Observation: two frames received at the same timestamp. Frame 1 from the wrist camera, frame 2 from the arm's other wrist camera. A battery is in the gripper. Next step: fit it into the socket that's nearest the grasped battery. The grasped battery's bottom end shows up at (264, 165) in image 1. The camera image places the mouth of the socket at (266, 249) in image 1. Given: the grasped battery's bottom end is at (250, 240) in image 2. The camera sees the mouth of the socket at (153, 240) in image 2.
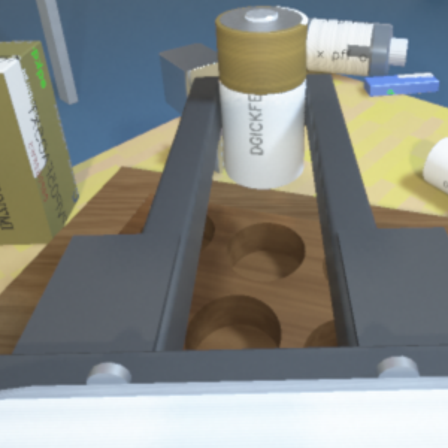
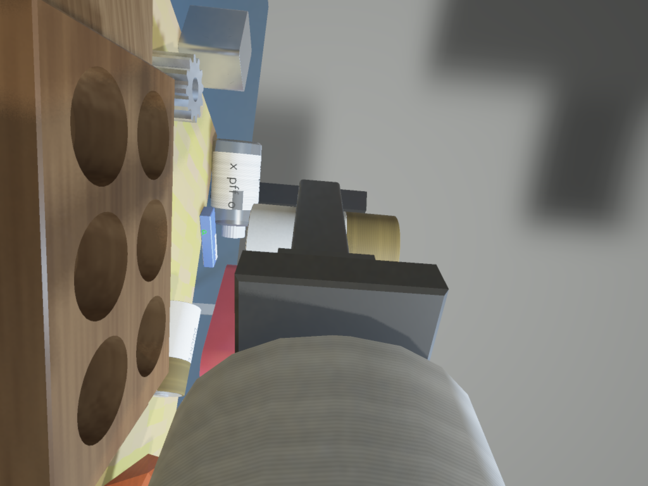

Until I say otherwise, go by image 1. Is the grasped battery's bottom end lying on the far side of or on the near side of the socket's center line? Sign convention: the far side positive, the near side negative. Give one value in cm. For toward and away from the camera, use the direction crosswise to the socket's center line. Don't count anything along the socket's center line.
+0.59

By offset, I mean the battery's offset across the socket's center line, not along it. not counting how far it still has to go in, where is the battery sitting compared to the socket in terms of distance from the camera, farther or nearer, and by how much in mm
farther, 5.9 mm
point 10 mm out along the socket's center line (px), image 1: (265, 227)
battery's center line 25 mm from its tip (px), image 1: (263, 97)
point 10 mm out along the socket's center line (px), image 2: (184, 242)
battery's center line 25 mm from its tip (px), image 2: (321, 246)
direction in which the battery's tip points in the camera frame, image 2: [-0.99, -0.09, -0.05]
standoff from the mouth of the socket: 3.12 cm
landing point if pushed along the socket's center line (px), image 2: (159, 233)
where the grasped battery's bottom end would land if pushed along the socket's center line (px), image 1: (266, 237)

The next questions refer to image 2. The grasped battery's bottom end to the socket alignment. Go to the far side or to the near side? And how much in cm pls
0.53 cm to the near side

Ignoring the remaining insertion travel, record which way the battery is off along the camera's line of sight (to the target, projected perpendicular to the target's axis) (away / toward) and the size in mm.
Away, 5.3 mm

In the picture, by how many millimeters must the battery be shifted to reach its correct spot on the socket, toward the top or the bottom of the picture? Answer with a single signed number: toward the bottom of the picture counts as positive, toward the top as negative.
+2.6 mm

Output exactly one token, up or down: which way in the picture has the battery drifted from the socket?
up
